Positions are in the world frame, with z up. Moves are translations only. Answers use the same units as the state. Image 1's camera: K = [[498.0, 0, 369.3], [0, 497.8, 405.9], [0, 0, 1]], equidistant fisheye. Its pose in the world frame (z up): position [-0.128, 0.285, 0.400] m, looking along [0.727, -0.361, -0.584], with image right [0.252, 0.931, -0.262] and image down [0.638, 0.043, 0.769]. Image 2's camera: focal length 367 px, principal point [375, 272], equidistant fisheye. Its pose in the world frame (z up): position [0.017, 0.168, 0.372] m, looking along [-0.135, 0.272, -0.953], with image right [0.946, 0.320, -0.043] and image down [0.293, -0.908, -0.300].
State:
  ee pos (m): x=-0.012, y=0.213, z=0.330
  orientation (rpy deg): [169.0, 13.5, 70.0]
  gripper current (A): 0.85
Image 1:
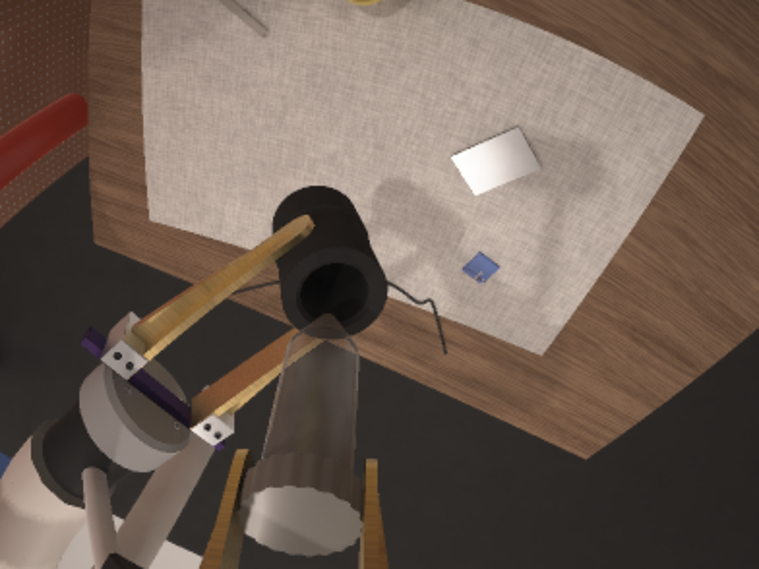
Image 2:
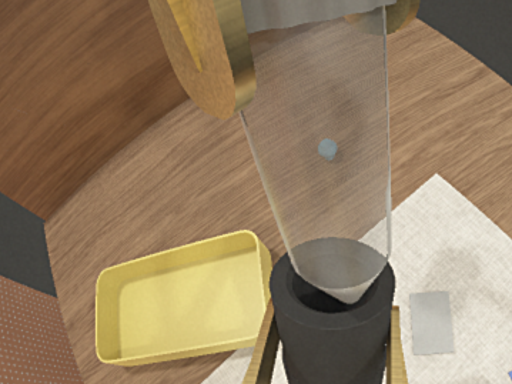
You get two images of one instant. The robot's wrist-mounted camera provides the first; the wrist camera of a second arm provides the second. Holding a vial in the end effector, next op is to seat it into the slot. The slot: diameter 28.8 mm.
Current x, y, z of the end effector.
x=-0.012, y=0.213, z=0.330
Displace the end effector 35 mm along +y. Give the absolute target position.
x=-0.012, y=0.248, z=0.330
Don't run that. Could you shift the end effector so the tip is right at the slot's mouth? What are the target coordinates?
x=-0.021, y=0.218, z=0.325
